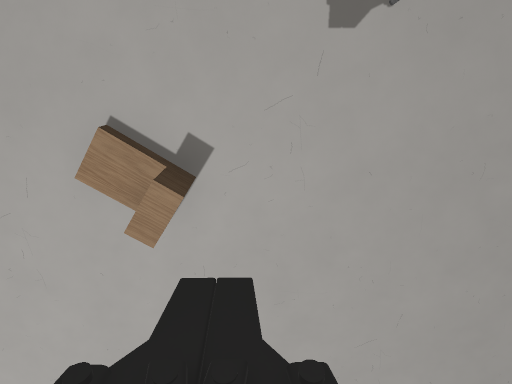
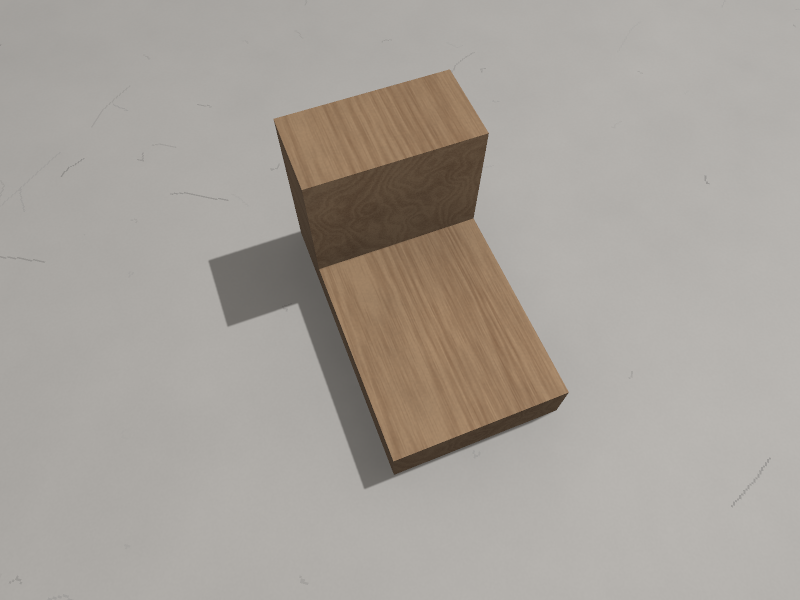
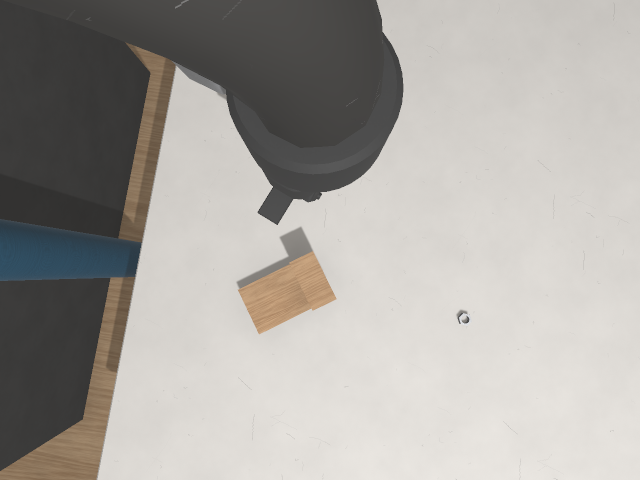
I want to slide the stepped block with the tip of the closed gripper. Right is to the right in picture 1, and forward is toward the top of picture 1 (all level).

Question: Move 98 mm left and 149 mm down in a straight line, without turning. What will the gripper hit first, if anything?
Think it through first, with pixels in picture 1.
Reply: Path of the gripper's tip: (218, 312) to (108, 173)
Height above the table: 214 mm to 65 mm
Nothing is in the way.
Answer: Nothing
